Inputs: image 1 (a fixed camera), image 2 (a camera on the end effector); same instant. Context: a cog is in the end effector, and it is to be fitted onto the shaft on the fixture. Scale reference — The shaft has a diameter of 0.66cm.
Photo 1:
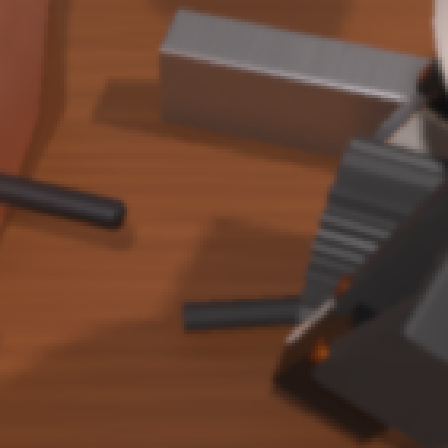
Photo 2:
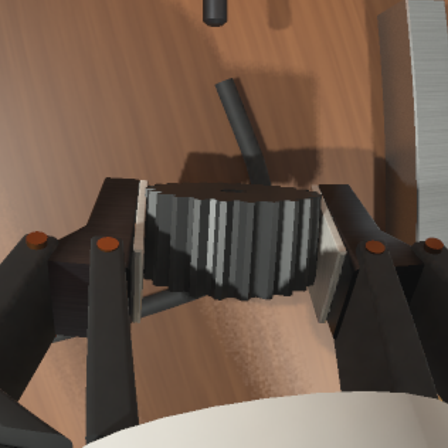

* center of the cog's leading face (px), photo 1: (329, 239)
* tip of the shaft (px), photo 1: (123, 216)
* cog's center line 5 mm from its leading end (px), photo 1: (353, 246)
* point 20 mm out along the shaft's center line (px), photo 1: (215, 238)
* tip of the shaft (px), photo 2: (215, 25)
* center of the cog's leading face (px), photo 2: (233, 190)
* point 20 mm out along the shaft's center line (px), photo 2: (215, 101)
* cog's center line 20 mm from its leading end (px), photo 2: (229, 267)
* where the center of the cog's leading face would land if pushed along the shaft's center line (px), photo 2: (232, 22)
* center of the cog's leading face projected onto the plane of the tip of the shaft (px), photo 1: (129, 192)
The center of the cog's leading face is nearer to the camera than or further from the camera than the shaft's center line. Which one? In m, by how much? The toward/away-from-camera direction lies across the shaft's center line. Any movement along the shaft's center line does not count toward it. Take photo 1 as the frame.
further, 0.0003 m
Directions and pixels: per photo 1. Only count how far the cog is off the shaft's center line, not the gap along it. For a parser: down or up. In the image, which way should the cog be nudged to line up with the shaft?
down
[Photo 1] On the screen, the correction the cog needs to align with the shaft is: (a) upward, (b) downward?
(b) downward
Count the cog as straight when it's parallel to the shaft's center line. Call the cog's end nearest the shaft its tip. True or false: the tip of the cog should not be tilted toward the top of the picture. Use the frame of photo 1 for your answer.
True
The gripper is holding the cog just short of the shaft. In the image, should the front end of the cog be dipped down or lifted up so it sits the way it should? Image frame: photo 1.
down
